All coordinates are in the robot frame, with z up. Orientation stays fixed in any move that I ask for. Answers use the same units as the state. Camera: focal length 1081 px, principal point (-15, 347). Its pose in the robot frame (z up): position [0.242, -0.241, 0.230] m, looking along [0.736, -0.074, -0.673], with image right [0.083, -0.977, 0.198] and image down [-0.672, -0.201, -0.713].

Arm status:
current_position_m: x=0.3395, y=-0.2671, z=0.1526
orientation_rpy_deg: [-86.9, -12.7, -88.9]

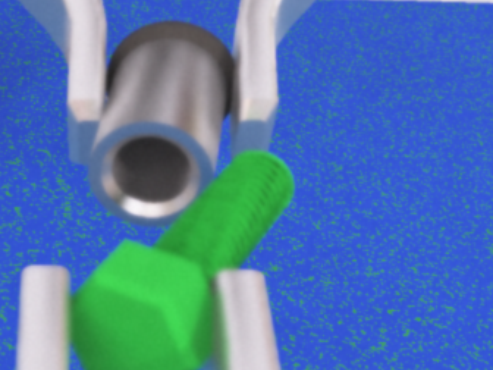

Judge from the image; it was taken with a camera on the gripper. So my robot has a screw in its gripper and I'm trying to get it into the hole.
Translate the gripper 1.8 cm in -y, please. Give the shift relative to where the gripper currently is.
x=0.0000, y=-0.0180, z=0.0000

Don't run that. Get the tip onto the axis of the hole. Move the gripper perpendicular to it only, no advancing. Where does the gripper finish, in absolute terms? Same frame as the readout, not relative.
x=0.3419, y=-0.2532, z=0.1462

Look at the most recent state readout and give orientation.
[-86.9, -12.7, -88.9]
